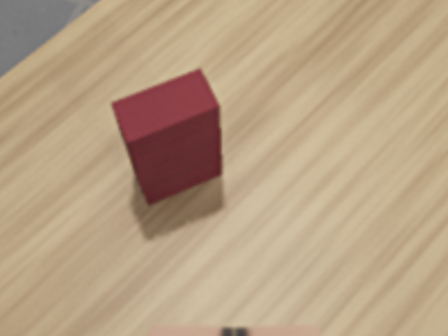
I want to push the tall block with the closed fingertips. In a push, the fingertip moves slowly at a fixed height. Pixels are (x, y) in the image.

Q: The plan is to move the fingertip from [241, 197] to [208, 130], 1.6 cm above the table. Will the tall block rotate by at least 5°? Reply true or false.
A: true
